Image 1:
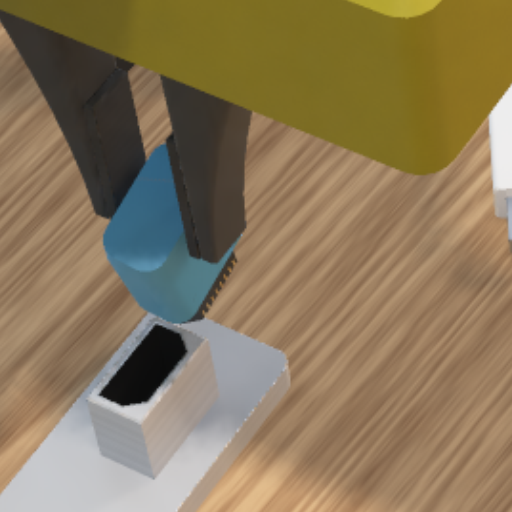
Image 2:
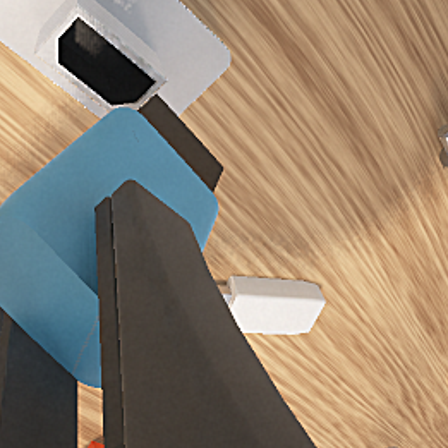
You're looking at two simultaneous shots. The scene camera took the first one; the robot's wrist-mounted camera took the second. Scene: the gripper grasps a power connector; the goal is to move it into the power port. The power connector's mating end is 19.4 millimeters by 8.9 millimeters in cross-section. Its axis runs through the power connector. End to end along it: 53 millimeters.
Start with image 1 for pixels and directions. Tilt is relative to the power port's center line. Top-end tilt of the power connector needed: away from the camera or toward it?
The top end needs tilting 23.7° away from the camera.

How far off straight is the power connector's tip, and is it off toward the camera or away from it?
23.7°, away from the camera

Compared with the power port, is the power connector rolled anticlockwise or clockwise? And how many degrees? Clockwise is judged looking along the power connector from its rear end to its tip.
0.0°

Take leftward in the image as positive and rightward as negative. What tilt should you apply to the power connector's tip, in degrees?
5.7°

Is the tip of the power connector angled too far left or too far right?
Too far right

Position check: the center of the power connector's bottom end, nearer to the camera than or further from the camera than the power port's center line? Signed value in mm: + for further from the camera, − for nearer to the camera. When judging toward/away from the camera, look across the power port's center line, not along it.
+13.6
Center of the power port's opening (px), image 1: (147, 367)
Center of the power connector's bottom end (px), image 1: (201, 280)
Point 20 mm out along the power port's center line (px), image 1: (132, 304)
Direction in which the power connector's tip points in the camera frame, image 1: [0.03, 0.28, 0.96]
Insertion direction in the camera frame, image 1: [0.04, 0.65, 0.76]
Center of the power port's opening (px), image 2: (101, 67)
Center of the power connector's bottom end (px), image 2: (175, 143)
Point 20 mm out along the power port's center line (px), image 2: (106, 108)
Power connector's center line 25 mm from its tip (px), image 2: (134, 199)
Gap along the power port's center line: 6.4 mm
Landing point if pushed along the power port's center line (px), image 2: (170, 129)
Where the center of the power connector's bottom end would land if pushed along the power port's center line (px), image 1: (205, 300)
